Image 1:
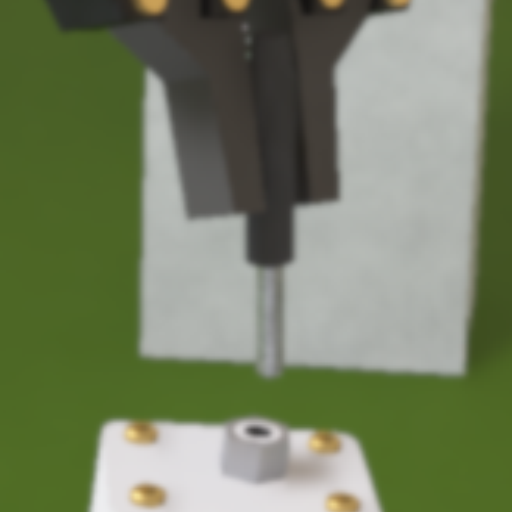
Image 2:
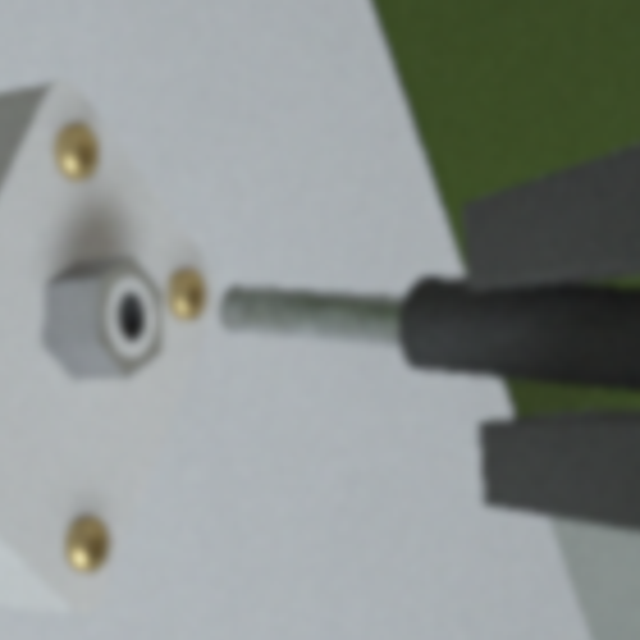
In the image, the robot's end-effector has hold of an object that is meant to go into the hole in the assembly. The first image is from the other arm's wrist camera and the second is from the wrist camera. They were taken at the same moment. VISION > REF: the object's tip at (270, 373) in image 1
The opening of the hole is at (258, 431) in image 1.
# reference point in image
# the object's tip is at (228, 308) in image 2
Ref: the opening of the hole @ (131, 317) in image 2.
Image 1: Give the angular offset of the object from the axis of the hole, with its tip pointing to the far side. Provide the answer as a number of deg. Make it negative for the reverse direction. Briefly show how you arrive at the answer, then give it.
If it were straight, the object would be seen about 67° from end-on
It's seen about 66° from end-on
Its tail end leans 67 - 66 = 1° to the near side, so its tip points to the far side
=> 1
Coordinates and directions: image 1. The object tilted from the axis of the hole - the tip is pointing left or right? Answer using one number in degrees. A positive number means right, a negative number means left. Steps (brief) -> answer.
Tip at (270, 373)
50 mm back along its center line: (270, 47)
If it were straight, that would be at (319, 48)
The difference has a component of 48.3 px left
At about 7.11 px/mm, that's 48.3 / 7.11 = 6.8 mm
Its tail end leans asin(6.8 / 50) = 8° that way, so its tip points right
=> 8
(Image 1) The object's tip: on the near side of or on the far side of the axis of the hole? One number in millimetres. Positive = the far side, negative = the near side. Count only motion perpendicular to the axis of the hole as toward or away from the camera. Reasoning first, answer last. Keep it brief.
Image 1: tip at (270, 373), hole at (258, 431)
Image 2: tip at (228, 308), hole at (131, 317)
Let g be the gap along the axis, d the offset away from image 1's camera, and s the offset to the right in image 1
s ≈ 0.5 mm
In image 1 it looks 8.6 mm out along the axis: 0.91 g + 0.41 d = 8.6
In image 2 it looks 8.0 mm out along the axis: 0.81 g - 0.39 d + 0.44 s = 8.0
Solving: g = 9.5 mm, d = -0.2 mm
=> -0.2
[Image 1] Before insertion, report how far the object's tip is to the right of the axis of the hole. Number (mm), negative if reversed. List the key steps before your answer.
Tip at (270, 373), hole at (258, 431)
Gap along the axis ≈ 9.5 mm
Pushed straight in, it lands at (261, 432)
Its miss has a component of 3.6 px right
Scale that way ≈ 6.81 px/mm
Offset = 3.6 / 6.81 = 0.5 mm
=> 0.5
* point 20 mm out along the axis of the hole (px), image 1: (276, 306)
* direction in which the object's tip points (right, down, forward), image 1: [-0.04, 0.97, 0.24]
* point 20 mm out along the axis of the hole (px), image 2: (340, 304)
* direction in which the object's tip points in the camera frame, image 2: [-0.68, -0.12, 0.73]
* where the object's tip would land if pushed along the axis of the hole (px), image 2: (134, 313)
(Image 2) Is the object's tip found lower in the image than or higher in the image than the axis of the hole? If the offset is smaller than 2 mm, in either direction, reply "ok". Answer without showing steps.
ok
